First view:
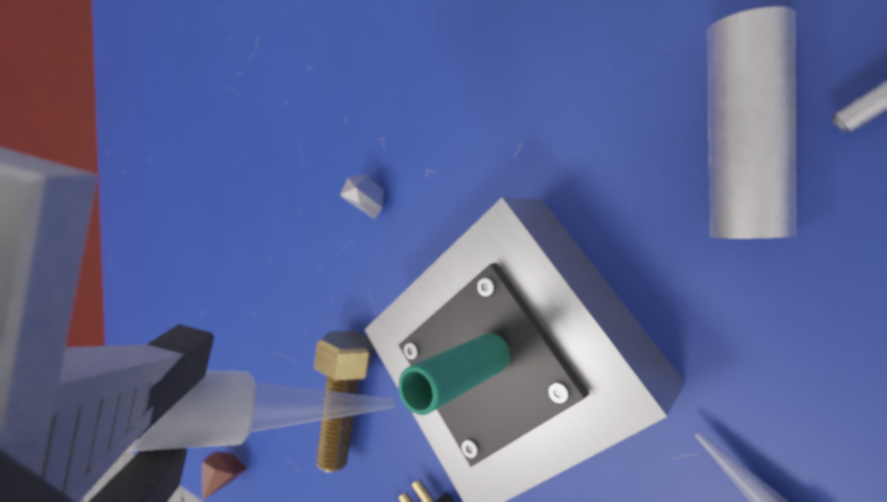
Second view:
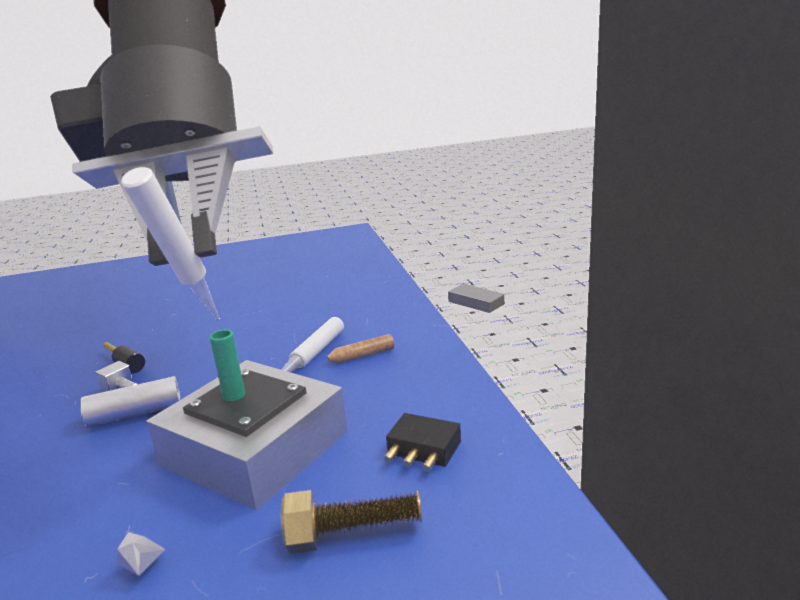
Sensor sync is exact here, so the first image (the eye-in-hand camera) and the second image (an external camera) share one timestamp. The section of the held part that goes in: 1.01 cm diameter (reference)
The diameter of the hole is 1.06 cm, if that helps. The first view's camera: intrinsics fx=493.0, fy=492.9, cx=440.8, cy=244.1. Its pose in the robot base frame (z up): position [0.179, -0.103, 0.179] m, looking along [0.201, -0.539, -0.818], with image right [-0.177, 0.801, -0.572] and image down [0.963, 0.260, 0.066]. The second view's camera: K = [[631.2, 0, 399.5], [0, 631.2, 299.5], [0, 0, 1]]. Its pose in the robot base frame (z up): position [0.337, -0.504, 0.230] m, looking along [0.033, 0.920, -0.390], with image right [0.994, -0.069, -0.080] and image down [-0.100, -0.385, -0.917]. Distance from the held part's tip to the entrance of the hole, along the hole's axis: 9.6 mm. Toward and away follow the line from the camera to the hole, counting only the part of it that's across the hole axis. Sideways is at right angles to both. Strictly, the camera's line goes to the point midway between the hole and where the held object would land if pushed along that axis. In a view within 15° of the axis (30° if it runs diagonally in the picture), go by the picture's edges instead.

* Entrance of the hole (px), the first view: (416, 390)
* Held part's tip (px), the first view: (393, 403)
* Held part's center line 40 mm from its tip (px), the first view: (223, 407)
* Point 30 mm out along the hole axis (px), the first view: (331, 433)
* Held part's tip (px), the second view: (218, 319)
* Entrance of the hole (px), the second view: (221, 334)
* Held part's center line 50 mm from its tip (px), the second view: (181, 256)
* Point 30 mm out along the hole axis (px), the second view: (210, 286)
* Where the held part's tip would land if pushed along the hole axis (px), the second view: (221, 334)
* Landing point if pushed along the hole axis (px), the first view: (417, 391)
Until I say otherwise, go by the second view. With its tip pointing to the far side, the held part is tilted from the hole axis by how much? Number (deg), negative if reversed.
20.9
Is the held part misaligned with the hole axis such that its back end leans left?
Yes
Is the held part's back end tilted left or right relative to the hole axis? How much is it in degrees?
Left, 12.8°
